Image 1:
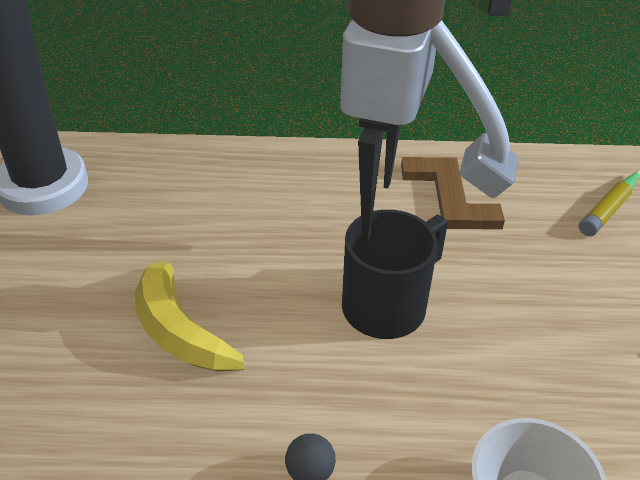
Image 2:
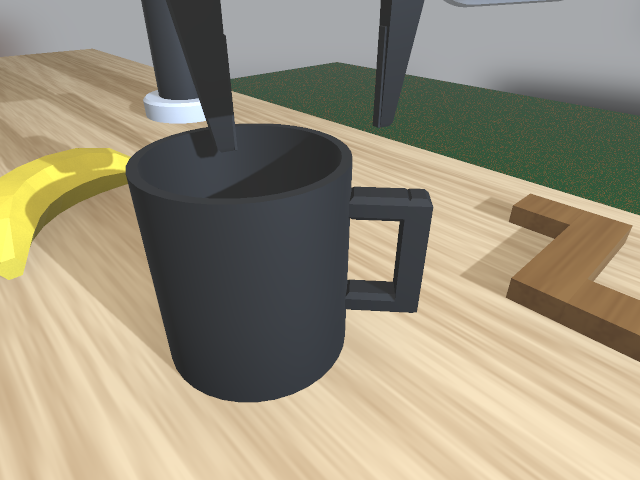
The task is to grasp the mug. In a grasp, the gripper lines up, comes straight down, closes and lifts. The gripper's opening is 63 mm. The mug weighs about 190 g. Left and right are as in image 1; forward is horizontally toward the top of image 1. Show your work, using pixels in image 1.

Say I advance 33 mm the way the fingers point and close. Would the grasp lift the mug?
Open fingertips: (365, 264) and (383, 216)
Their height above the table: 42 mm
Way in: clear.
The fingers overlap it by 38 mm from their tips.
Width at the pads: 6 mm
Once gripped, the pads press on it head-on.
Weight: about 190 g
Center of mass: (391, 275), 33 mm horizontally from the middle of where it's gripped
The pads can hold that.
Answer: Yes
